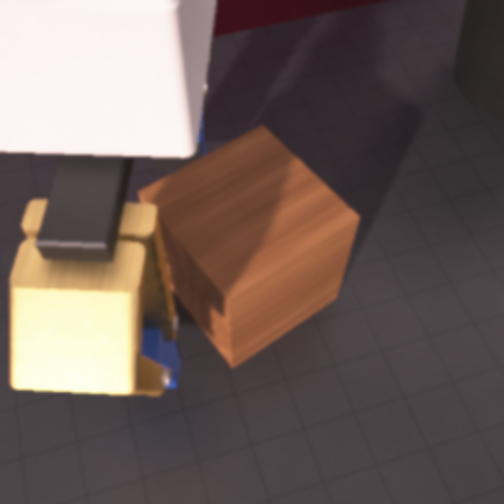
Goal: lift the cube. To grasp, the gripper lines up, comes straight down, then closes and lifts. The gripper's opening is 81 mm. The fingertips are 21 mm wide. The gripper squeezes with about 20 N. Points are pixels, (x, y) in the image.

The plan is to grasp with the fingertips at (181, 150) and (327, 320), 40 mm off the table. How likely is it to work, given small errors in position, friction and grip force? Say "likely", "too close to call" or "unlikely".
likely
